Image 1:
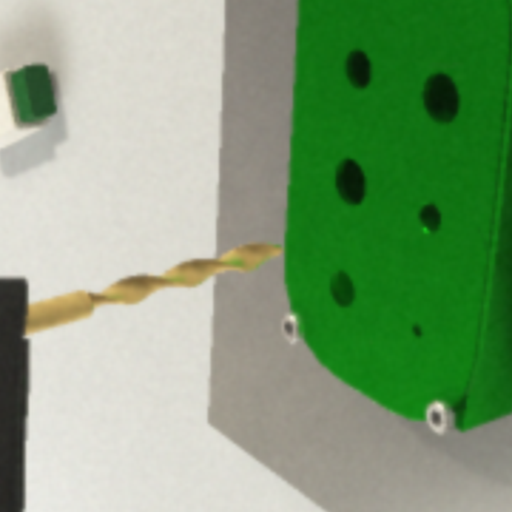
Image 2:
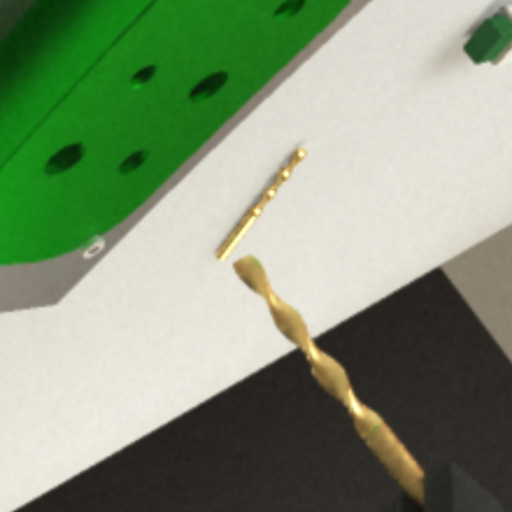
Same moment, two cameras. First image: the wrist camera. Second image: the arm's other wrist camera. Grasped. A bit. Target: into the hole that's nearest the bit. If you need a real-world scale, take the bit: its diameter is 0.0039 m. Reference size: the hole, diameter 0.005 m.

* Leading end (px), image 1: (275, 250)
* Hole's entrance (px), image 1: (429, 218)
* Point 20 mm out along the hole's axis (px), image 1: (336, 239)
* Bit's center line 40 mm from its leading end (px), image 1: (33, 318)
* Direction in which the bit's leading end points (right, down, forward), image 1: [0.85, -0.22, 0.48]
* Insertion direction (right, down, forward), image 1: [0.86, -0.17, 0.48]
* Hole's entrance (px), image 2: (143, 76)
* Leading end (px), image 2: (242, 259)
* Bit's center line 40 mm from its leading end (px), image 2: (408, 475)
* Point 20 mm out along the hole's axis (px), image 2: (210, 172)
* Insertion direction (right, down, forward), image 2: [-0.59, -0.79, 0.16]
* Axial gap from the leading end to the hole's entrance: 35 mm
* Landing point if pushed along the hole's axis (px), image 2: (121, 84)
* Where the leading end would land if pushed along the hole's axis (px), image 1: (445, 210)
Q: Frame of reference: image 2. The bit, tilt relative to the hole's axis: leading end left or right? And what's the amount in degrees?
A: Left, 2°
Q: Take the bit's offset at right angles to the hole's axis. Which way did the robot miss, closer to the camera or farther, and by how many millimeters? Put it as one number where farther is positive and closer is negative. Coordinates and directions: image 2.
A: -2 mm
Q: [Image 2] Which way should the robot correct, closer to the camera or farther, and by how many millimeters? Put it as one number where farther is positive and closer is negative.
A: +2 mm
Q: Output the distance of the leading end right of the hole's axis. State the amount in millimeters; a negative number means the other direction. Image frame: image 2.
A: -4
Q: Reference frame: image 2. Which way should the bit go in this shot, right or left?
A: It should go right.
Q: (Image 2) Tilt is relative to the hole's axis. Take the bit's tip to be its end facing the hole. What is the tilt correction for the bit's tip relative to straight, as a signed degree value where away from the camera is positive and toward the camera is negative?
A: -2°
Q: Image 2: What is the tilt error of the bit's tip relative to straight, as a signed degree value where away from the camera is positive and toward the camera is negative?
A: +2°
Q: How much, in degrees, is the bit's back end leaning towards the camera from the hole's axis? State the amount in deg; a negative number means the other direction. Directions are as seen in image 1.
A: -1
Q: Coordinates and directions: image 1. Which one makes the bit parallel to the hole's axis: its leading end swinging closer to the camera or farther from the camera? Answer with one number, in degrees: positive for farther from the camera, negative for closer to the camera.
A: 1
